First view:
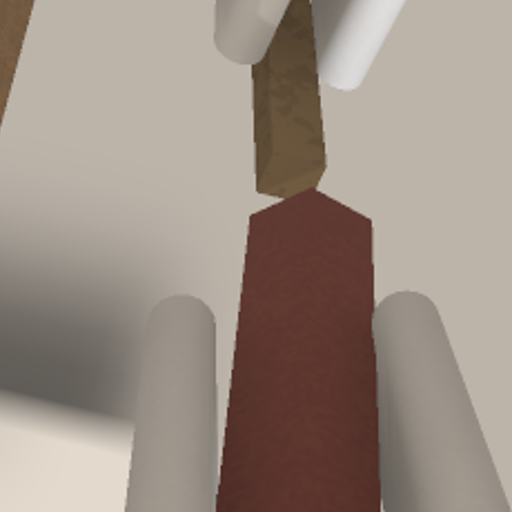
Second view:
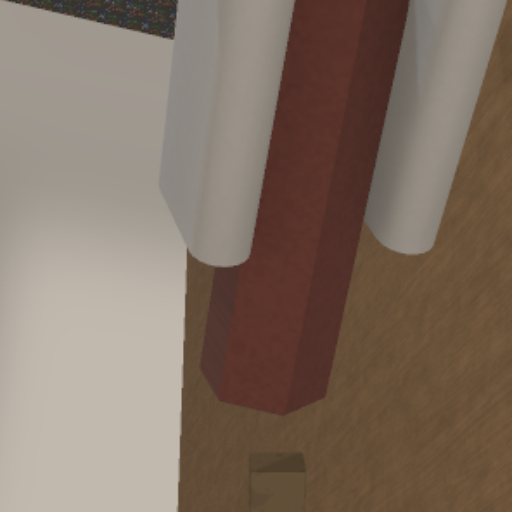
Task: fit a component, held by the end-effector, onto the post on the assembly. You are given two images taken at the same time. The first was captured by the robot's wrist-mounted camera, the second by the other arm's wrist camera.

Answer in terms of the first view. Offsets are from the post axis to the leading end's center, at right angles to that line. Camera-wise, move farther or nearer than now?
Nearer
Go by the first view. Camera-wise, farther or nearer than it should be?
Farther
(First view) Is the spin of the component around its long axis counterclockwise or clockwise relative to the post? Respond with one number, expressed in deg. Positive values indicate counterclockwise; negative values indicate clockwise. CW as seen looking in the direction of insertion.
18
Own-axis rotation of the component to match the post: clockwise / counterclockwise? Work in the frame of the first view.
clockwise
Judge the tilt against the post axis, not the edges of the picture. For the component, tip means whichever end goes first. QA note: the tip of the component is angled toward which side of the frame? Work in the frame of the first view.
Right
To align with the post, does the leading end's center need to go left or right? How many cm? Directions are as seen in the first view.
0.15 cm left
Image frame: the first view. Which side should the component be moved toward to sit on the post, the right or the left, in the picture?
left
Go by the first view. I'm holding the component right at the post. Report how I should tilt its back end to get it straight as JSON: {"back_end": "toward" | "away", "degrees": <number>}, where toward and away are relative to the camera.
{"back_end": "away", "degrees": 12}
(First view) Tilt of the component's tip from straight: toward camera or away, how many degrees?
Away, 12°
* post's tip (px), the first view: (291, 178)
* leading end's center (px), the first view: (310, 245)
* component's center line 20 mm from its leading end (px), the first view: (304, 366)
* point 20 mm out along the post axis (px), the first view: (300, 317)
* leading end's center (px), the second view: (261, 385)
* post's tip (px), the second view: (277, 462)
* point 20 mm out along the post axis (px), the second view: (279, 294)
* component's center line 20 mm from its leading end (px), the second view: (291, 220)
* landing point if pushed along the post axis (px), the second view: (260, 460)
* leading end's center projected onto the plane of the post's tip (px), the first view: (305, 185)
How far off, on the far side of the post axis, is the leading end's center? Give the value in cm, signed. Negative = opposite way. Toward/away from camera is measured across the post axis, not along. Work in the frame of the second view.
0.05
